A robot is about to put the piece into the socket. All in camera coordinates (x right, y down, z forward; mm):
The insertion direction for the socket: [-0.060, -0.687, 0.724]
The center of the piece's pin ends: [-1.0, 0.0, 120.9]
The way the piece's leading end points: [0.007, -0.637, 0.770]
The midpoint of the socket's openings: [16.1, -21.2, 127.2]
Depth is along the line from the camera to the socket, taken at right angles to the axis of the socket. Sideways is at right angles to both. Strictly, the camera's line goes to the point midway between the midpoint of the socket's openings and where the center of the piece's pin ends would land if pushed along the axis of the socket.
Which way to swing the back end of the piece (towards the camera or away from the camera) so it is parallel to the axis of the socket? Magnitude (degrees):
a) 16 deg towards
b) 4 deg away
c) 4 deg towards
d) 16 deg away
b
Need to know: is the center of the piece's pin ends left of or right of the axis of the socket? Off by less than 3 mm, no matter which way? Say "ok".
Left
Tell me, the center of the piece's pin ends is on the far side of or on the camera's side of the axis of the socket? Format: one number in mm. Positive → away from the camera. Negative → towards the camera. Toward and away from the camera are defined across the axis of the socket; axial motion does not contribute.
7.7
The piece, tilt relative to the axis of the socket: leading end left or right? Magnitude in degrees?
3 deg right
